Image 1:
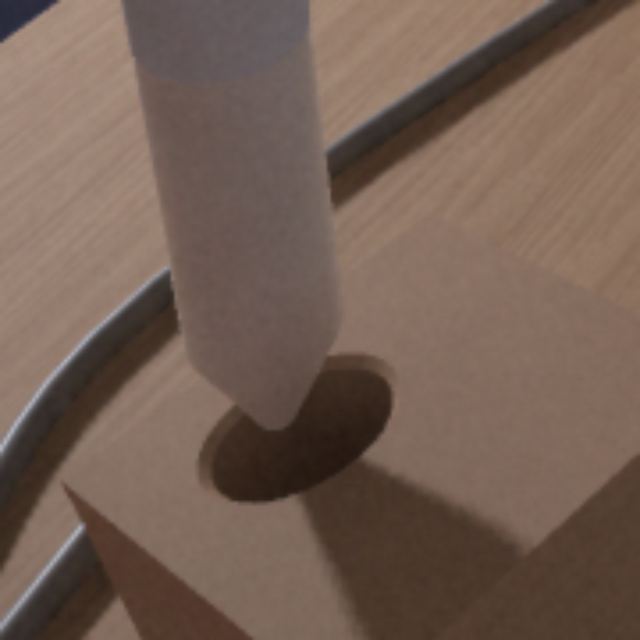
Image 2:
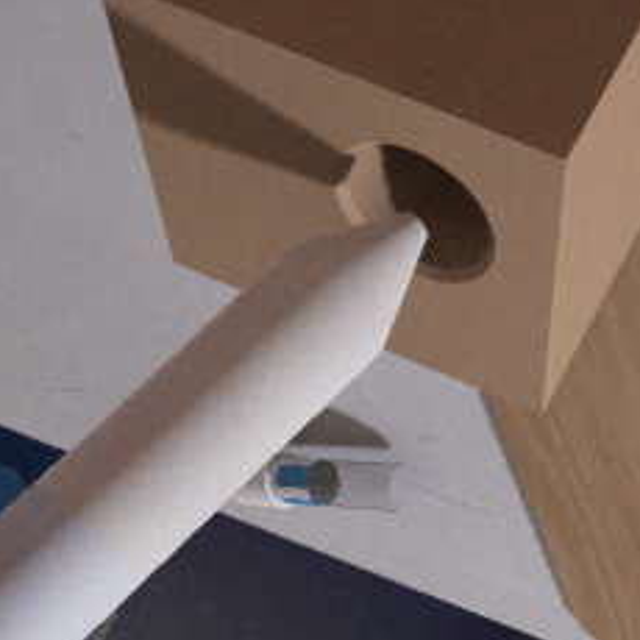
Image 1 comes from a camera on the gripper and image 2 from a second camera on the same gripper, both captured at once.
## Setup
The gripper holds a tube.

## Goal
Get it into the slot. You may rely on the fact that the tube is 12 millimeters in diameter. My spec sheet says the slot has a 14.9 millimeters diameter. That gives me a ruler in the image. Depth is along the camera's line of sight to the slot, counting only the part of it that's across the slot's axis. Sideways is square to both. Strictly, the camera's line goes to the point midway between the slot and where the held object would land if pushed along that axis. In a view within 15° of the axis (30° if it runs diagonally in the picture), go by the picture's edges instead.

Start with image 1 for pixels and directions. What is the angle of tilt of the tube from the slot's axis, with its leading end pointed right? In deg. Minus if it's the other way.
-9
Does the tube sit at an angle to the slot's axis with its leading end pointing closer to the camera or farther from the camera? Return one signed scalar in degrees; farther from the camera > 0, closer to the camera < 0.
15
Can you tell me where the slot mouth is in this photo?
x=300, y=425
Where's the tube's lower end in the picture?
x=277, y=415
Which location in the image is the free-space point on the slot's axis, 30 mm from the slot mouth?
x=172, y=133
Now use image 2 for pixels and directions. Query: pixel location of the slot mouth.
x=414, y=216
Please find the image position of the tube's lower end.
x=415, y=224
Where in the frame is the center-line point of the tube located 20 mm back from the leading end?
x=263, y=368
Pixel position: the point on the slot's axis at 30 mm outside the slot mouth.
x=264, y=469
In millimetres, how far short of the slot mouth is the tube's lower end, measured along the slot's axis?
1.6 mm
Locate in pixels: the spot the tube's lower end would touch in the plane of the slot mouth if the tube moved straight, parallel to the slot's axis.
x=422, y=212
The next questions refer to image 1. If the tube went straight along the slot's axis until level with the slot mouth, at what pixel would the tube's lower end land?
x=284, y=429
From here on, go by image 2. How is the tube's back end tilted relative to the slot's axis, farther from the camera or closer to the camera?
farther
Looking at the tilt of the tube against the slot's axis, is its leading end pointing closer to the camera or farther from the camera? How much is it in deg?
11° closer
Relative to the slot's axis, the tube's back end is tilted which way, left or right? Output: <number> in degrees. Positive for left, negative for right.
15
